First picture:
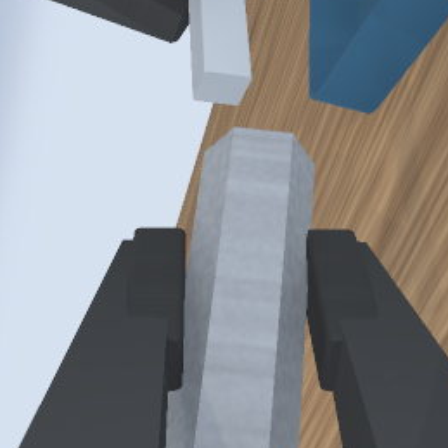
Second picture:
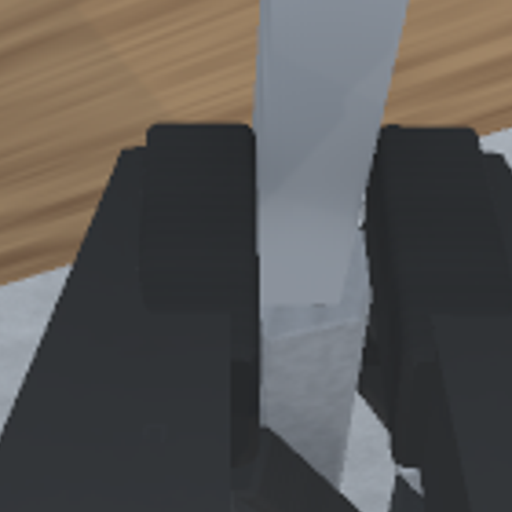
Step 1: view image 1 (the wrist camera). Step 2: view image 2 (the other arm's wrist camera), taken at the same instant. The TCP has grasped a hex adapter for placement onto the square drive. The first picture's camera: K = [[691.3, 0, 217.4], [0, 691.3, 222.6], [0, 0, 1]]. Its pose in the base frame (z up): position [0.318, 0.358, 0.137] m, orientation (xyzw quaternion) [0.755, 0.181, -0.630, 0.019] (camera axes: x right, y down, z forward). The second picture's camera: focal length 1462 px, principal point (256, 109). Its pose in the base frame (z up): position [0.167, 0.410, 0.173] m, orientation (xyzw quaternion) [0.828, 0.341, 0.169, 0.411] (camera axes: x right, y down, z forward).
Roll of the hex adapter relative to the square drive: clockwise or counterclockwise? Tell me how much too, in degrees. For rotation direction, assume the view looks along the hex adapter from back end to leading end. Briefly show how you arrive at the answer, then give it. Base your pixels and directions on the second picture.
Across its leading end, its midline runs from (215, 244) to (371, 279)
Matched to the square drive, that would run from (213, 261) to (372, 262)
So it's rolled about 15° counterclockwise
Answer: 15° counterclockwise
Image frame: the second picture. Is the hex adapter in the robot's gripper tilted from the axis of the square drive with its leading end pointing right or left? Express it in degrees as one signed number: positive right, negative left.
-2
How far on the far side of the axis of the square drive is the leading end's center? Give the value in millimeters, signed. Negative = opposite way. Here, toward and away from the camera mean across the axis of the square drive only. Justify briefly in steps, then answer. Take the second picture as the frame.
The second picture: leading end at (292, 261), square drive at (292, 260)
The first picture: leading end at (259, 156), square drive at (221, 89)
Let g be the gap along the axis, d the offset away from the second picture's camera, and s the offset to the right in the second picture
s ≈ 0.0 mm
In the second picture it looks 0.1 mm out along the axis: 0.39 g - 0.92 d = 0.1
In the first picture it looks 8.5 mm out along the axis: 0.81 g + 0.11 d - 0.57 s = 8.5
Solving: g = 9.9 mm, d = 4.1 mm
Answer: 4.1
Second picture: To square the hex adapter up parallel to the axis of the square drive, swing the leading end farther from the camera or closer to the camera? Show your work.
Leading end at (292, 261)
20 mm back along its center line: (282, 389)
If it were straight, that would be at (280, 351)
The difference has a component of 38.3 px closer to the camera
At about 11.14 px/mm, that's 38.3 / 11.14 = 3.4 mm
Its back end leans asin(3.4 / 20) = 10° that way, so its leading end points farther from the camera
Answer: Closer
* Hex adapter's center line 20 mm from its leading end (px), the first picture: (244, 306)
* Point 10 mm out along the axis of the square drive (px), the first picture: (226, 155)
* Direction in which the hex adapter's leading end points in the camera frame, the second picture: [0.02, -0.63, -0.78]
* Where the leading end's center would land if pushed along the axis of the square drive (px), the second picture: (300, 204)
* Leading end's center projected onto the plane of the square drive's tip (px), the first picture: (253, 90)
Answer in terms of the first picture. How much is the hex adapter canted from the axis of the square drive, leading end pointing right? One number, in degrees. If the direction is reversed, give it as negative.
9
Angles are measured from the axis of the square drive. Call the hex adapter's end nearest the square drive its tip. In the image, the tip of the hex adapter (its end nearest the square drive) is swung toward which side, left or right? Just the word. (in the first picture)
right
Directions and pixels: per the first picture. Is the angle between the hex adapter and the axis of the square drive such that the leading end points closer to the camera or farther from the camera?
Farther
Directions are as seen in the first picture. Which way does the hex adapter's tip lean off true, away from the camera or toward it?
Away
